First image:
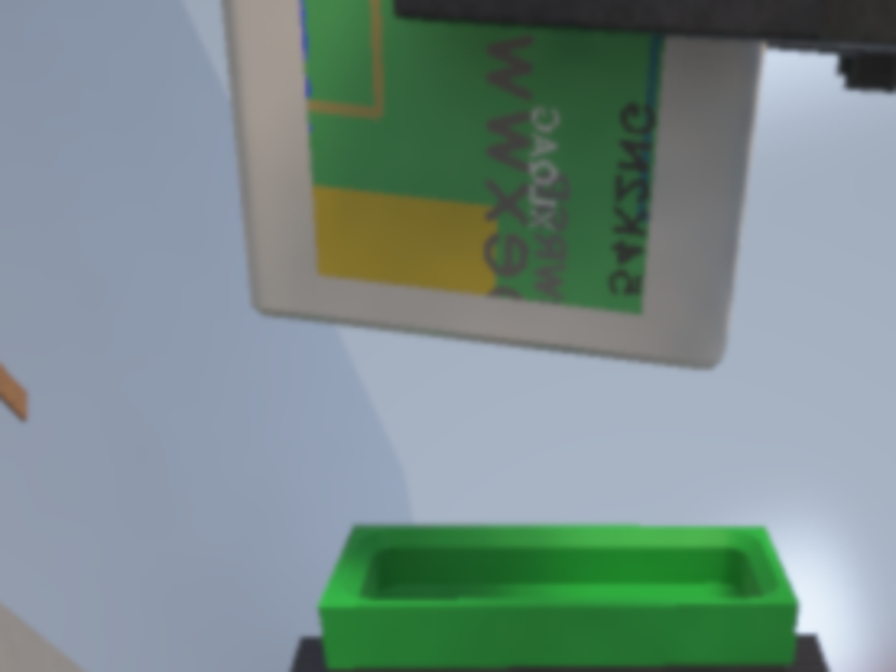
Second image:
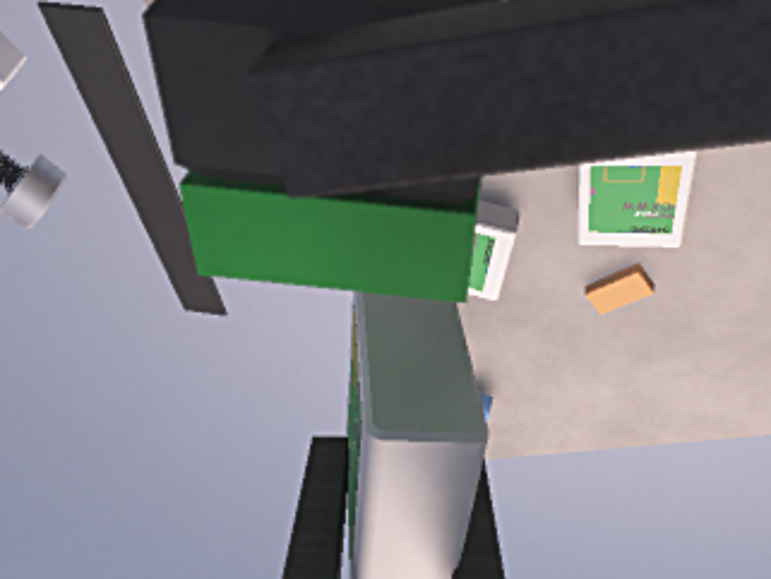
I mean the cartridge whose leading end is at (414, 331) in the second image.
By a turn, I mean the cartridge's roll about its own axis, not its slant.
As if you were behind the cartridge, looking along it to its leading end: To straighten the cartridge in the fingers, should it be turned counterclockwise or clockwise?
counterclockwise
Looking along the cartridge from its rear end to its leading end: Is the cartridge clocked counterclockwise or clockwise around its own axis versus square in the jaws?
clockwise
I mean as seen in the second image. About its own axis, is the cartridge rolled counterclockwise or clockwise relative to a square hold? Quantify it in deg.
counterclockwise, 5 degrees
